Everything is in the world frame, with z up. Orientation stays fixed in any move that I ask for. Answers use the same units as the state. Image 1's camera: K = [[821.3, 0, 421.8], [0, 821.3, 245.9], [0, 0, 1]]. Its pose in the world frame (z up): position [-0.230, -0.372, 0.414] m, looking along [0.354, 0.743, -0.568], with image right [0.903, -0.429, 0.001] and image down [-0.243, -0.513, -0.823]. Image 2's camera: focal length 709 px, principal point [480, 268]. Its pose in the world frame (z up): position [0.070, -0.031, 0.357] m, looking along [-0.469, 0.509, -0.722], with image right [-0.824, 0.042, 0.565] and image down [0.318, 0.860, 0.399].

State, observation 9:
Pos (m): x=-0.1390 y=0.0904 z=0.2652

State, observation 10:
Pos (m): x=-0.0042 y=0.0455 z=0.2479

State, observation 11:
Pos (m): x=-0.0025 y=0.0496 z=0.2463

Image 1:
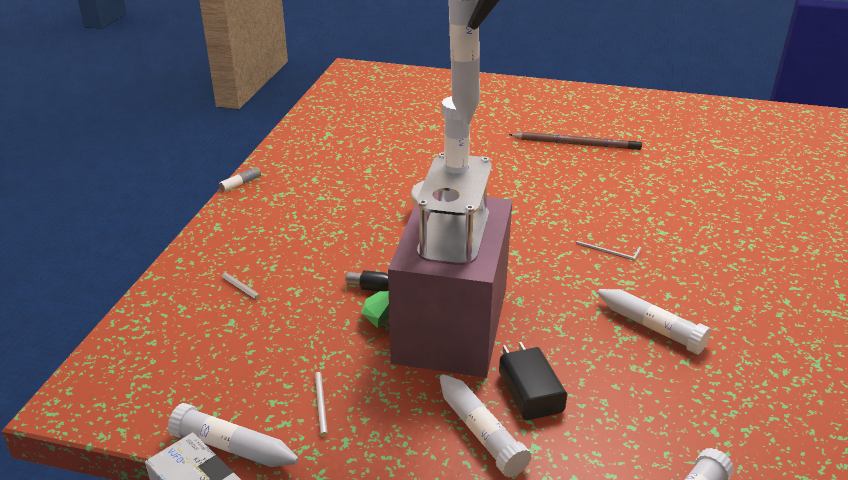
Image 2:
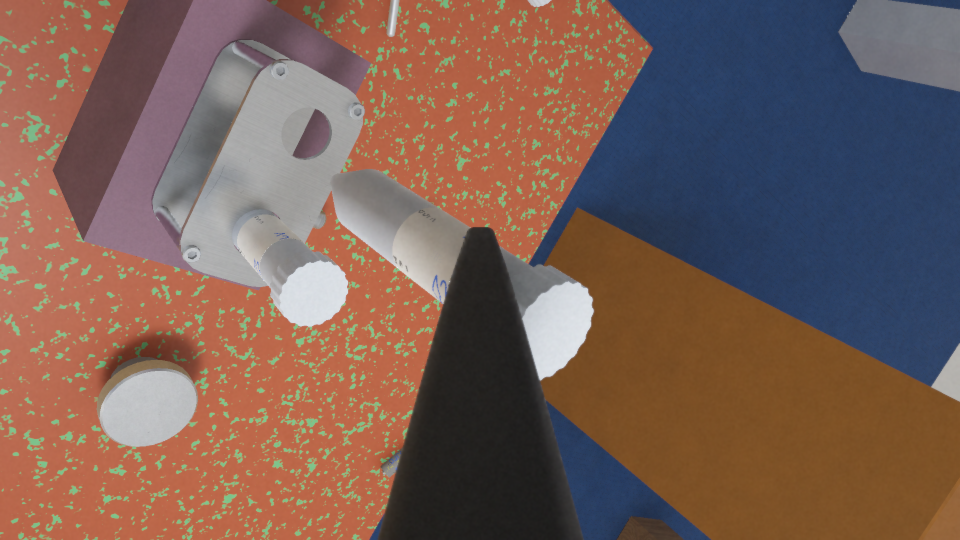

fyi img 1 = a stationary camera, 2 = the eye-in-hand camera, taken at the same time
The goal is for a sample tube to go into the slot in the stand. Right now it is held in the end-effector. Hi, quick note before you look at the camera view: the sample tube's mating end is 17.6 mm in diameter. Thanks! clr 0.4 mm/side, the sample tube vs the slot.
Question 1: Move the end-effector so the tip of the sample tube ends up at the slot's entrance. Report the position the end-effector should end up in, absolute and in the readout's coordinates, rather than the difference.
x=-0.0145 y=0.0530 z=0.1939
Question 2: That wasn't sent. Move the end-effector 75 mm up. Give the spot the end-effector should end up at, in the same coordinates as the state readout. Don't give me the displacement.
x=-0.0025 y=0.0496 z=0.3213
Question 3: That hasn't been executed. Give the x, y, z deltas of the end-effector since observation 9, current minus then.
x=0.1365 y=-0.0408 z=-0.0189
